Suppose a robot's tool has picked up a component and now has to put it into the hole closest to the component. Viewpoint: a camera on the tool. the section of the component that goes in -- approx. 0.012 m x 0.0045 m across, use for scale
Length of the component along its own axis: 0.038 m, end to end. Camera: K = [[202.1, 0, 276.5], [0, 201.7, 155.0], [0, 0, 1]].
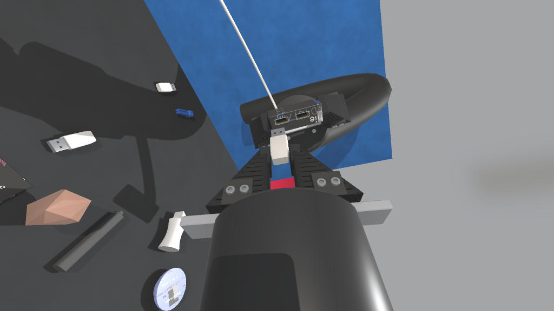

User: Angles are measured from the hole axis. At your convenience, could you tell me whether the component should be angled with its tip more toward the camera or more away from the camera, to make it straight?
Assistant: Away
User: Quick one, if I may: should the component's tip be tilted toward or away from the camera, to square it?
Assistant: Away
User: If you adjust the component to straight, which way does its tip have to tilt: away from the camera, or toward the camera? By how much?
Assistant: Away from the camera, 11 degrees
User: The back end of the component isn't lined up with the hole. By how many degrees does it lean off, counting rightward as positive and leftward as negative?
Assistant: -9°
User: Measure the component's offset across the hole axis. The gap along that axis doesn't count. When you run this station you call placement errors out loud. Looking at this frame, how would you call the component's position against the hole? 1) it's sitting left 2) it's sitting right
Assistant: 1
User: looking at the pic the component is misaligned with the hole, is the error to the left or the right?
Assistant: to the left
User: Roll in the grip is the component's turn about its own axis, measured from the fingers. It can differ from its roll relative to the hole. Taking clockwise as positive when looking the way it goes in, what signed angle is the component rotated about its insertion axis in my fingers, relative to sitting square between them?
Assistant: -8°
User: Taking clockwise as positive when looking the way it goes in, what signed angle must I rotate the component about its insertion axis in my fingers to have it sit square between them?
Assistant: 8°
